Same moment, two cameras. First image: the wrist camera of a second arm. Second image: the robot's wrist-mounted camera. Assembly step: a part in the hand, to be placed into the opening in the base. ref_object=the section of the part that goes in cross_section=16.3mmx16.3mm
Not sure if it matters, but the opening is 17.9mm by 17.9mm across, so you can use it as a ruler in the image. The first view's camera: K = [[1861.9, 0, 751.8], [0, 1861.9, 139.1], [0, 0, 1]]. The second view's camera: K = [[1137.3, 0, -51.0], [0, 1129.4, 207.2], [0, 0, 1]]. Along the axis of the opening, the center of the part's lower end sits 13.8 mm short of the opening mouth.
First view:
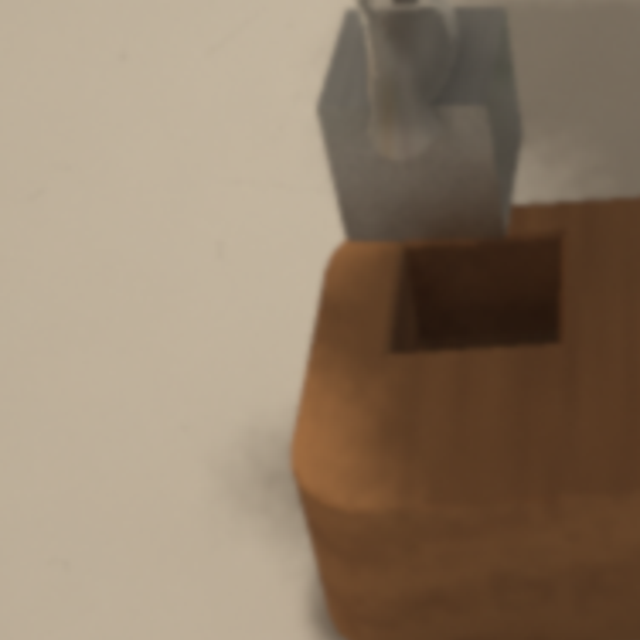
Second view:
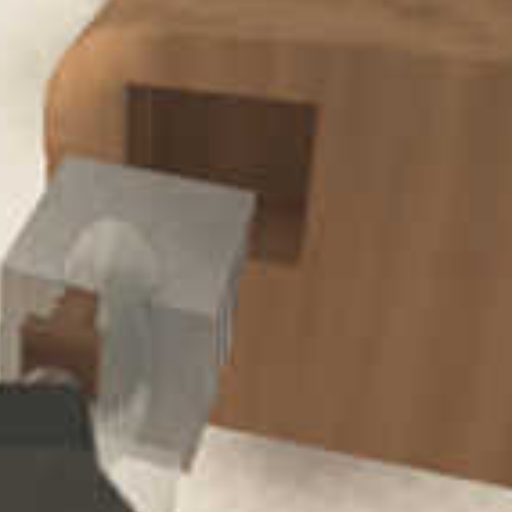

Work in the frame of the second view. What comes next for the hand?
Swing the part's back end 3° closer to the camera, pivoting on its tip. Roll it 4° counterclockwise, as seen from its back end. Shift the part 2 mm right and 1 mm closer to the camera. Then push it straight in.
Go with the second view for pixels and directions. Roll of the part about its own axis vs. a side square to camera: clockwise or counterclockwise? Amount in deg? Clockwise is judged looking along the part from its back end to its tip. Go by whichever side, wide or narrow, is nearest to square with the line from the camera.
counterclockwise, 14°
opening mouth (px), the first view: (478, 290)
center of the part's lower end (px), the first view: (437, 190)
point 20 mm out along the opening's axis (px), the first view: (455, 141)
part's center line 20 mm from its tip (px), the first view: (410, 35)
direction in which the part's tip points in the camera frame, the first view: [0.03, 0.77, 0.63]
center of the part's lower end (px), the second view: (152, 246)
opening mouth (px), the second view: (212, 179)
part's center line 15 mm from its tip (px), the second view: (105, 351)
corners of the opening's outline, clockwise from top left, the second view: (124, 85), (317, 106), (298, 270), (121, 242)
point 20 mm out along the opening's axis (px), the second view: (164, 289)
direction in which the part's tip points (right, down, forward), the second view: [0.38, -0.53, 0.76]
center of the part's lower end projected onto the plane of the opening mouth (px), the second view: (186, 175)
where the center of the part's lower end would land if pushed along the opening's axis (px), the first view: (454, 291)
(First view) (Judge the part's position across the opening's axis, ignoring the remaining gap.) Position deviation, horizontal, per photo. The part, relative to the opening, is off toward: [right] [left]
Left
